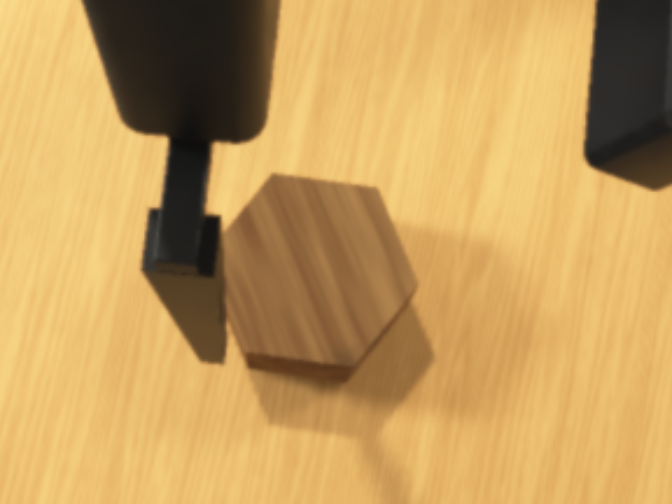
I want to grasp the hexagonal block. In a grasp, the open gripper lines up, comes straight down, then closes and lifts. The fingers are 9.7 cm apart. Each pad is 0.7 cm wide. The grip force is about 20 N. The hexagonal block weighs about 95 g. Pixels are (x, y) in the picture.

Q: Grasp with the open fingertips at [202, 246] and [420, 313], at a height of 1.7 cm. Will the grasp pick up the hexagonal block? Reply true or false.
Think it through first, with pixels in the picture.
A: Way in: clear.
The fingers overlap it by 1.4 cm from their tips.
Width at the pads: 8.3 cm
Once gripped, the pads press on it about 20° from head-on.
Weight: about 95 g
Center of mass: [310, 280], 0.0 cm horizontally from the middle of where it's gripped
The pads can hold that.
Answer: true
